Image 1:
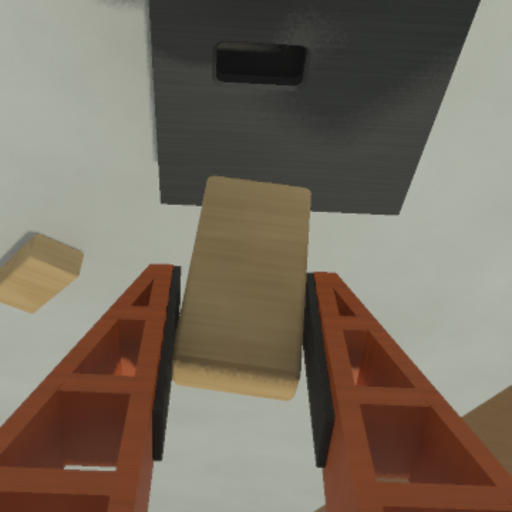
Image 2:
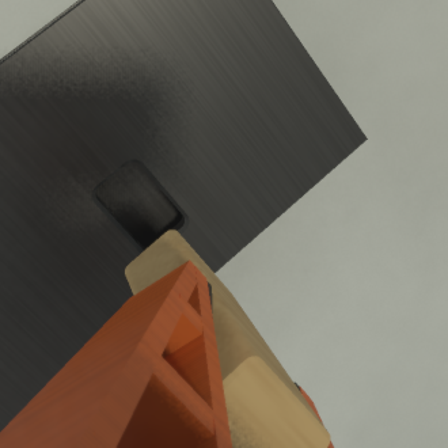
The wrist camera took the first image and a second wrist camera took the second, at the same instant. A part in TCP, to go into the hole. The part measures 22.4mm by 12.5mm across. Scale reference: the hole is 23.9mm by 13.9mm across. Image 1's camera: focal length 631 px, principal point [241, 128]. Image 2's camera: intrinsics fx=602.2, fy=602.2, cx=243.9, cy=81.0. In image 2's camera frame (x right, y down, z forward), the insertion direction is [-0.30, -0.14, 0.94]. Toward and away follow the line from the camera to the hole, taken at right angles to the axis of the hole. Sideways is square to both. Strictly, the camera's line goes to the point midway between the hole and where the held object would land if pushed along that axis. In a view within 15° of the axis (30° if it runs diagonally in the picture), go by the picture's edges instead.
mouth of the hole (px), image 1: [260, 66]
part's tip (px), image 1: [257, 197]
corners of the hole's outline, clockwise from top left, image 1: [216, 43], [308, 48], [301, 88], [215, 84]
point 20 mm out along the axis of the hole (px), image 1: [260, 119]
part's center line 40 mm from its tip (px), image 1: [234, 377]
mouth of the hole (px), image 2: [141, 209]
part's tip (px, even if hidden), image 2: [180, 283]
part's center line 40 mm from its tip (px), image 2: [262, 430]
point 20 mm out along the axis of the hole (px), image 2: [154, 238]
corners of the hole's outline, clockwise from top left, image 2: [91, 194], [134, 159], [189, 222], [149, 257]
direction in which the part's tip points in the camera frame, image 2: [-0.38, -0.20, 0.90]
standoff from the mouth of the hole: 44 mm
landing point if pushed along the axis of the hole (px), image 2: [146, 208]
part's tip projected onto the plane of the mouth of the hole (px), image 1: [257, 69]
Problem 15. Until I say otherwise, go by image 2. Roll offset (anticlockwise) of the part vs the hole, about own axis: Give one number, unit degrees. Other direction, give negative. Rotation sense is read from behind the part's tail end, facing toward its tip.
0
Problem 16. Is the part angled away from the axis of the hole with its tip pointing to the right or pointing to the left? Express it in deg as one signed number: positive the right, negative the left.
-3
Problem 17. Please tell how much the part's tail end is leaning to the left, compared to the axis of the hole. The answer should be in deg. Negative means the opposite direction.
-3
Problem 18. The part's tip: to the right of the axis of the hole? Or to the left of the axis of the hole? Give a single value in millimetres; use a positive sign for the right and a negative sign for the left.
+1
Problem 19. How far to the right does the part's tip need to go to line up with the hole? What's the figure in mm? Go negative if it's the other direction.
-1
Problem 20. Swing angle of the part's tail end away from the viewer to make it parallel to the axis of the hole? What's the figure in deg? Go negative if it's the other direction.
-5
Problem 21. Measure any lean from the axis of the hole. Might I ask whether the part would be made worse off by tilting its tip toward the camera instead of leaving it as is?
Yes
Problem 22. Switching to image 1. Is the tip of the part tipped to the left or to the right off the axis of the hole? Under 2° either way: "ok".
right
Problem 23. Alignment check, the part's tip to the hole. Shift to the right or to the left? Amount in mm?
right, 1 mm
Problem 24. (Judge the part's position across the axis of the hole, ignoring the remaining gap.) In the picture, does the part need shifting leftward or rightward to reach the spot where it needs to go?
It needs shifting rightward.
